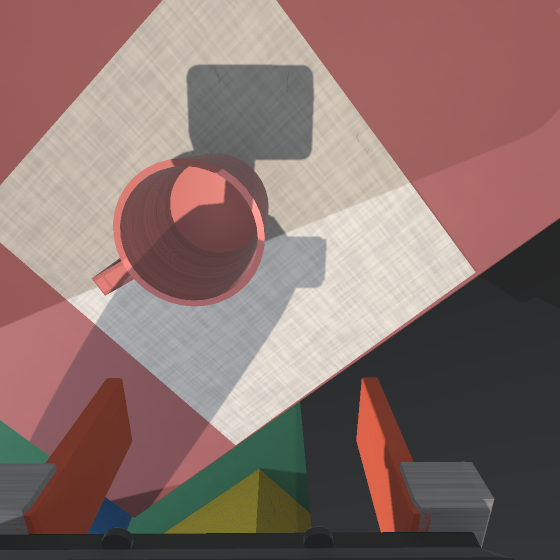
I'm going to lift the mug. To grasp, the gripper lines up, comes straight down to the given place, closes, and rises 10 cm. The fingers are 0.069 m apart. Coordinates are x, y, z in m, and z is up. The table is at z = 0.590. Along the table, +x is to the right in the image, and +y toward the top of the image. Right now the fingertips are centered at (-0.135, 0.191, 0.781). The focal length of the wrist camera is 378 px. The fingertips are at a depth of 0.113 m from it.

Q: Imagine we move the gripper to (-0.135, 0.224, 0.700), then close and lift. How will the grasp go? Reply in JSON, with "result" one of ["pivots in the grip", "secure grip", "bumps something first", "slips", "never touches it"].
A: {"result": "never touches it"}

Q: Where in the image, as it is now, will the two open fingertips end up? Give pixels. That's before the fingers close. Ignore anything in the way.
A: (180, 237) and (326, 237)
